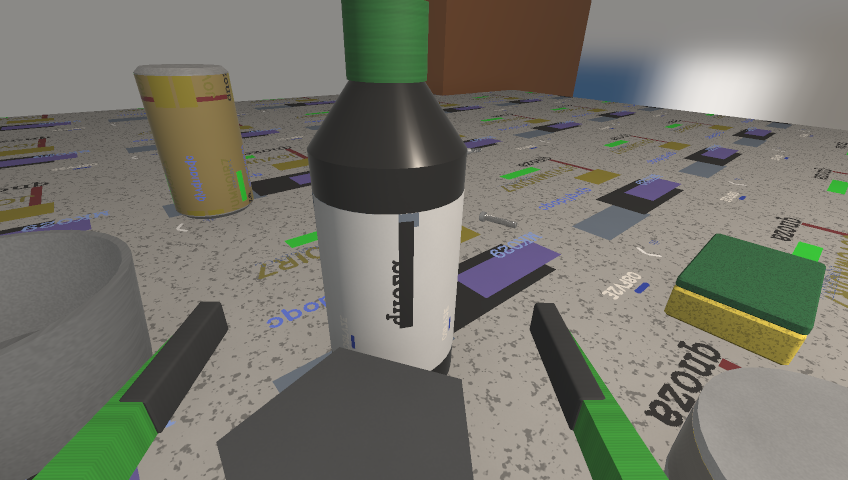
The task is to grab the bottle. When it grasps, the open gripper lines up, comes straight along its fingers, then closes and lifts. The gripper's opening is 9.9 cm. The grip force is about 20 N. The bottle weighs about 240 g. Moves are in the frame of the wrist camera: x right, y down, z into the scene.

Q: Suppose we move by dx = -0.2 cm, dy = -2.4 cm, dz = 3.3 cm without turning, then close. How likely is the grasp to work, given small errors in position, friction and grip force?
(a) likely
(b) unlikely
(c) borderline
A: a

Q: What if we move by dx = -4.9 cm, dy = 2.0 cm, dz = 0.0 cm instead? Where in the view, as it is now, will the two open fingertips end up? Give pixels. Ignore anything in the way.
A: (74, 377) and (384, 376)

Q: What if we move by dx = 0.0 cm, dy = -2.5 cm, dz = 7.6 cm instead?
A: (302, 238) and (490, 240)

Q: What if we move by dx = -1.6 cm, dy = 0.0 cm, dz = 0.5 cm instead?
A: (185, 312) and (479, 313)

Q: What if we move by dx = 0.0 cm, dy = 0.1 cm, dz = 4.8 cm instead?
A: (281, 295) and (500, 296)

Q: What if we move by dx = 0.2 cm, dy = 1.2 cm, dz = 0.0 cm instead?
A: (232, 354) and (537, 354)

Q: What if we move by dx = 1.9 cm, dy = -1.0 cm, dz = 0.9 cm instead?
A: (296, 281) and (579, 282)
